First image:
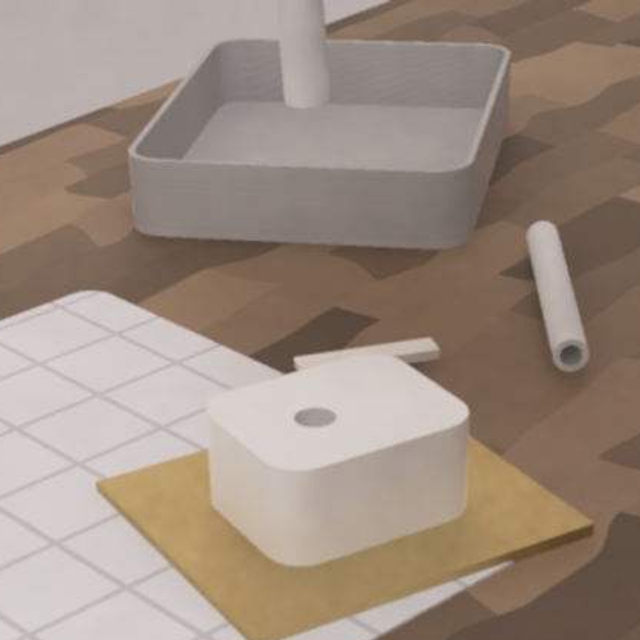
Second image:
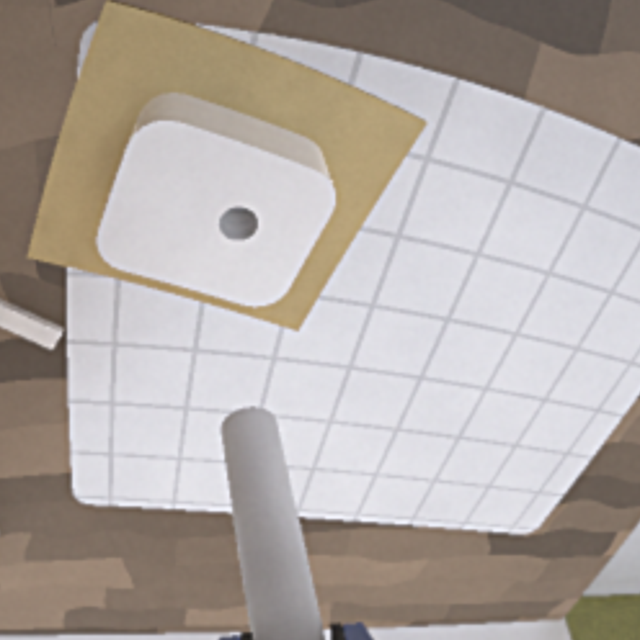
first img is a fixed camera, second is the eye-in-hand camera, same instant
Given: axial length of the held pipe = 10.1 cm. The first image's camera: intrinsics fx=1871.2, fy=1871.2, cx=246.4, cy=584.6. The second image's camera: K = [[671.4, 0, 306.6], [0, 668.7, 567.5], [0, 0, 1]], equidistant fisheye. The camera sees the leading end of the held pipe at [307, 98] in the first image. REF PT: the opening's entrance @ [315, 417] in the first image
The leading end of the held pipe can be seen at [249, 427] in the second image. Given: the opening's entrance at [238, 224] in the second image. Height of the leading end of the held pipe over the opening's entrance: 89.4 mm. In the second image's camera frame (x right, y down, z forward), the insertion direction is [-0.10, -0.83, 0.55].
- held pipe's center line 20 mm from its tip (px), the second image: [263, 504]
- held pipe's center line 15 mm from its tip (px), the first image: [302, 40]
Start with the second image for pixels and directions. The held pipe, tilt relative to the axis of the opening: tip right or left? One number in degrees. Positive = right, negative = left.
-5
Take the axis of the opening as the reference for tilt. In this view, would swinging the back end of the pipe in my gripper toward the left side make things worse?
No
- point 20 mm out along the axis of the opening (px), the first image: [313, 351]
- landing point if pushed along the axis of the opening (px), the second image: [238, 223]
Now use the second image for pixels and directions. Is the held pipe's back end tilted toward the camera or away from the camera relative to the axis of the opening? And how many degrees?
0 degrees
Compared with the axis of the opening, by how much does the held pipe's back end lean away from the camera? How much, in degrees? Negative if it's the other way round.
0
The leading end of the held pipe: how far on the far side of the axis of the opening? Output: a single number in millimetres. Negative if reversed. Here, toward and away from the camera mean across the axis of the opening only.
-0.1
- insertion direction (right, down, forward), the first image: [0.04, 0.84, 0.54]
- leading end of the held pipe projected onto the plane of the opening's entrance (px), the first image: [315, 417]
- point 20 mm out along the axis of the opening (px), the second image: [239, 255]
